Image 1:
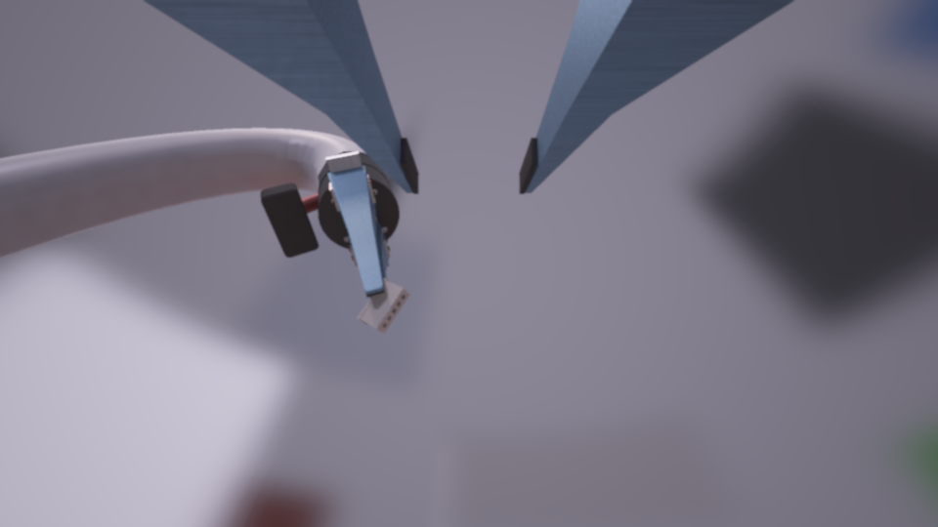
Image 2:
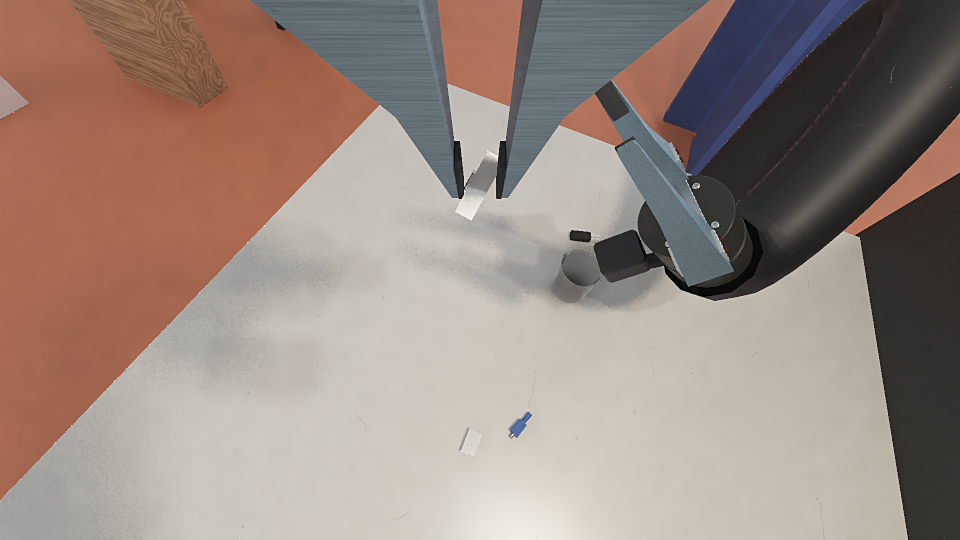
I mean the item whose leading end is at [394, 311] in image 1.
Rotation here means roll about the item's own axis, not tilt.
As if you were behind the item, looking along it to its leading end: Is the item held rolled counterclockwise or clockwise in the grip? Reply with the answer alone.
Clockwise
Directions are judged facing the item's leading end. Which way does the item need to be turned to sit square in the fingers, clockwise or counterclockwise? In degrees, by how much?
Clockwise, 29°
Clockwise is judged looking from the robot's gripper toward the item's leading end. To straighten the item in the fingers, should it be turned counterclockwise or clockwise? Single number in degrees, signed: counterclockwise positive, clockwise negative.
29
